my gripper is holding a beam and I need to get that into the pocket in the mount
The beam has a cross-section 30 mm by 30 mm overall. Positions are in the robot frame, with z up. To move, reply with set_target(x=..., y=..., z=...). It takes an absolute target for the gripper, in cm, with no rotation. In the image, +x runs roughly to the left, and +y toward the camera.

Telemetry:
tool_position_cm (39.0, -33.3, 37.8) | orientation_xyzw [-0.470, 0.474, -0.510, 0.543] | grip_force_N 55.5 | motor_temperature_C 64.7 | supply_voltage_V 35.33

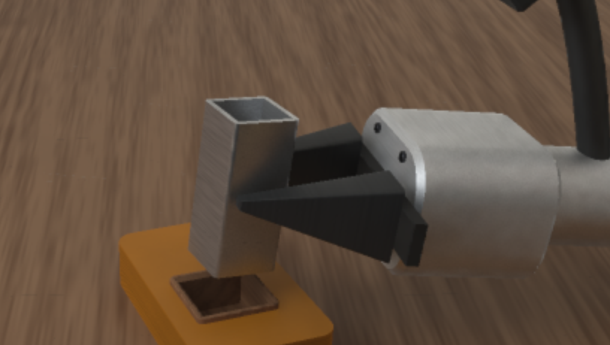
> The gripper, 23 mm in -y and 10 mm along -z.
set_target(x=39.0, y=-35.6, z=36.8)
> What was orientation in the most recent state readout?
[-0.470, 0.474, -0.510, 0.543]
